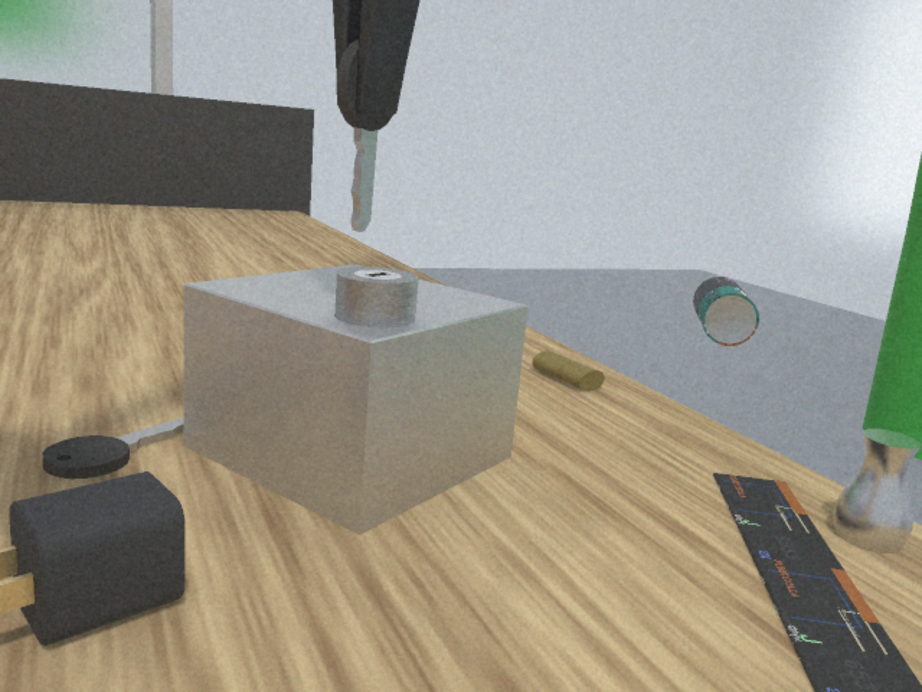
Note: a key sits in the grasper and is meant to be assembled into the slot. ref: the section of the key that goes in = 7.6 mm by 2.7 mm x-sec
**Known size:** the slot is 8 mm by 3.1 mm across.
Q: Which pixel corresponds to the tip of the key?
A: (358, 230)
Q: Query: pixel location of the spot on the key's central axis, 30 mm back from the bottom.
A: (366, 125)
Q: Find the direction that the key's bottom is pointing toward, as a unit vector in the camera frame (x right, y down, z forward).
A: [-0.11, 0.96, 0.27]
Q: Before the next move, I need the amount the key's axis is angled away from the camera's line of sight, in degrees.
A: 80.7°
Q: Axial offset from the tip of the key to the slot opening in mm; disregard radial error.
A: 11.4 mm
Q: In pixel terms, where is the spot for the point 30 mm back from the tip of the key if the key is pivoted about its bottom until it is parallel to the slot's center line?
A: (364, 125)
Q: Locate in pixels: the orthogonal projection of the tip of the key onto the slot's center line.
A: (380, 235)
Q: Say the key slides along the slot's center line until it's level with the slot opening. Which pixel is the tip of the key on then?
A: (356, 269)
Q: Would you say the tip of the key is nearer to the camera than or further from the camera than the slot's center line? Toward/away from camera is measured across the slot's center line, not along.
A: further
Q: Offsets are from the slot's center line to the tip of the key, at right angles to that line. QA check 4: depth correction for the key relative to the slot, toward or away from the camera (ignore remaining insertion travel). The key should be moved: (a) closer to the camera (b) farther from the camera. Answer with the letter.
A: a
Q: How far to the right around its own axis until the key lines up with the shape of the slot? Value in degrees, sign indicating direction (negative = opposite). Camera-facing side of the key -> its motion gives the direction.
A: -7.1
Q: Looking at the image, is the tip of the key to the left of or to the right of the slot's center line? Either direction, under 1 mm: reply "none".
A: left
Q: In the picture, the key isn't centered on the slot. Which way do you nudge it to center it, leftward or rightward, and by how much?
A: Rightward, 6.3 mm
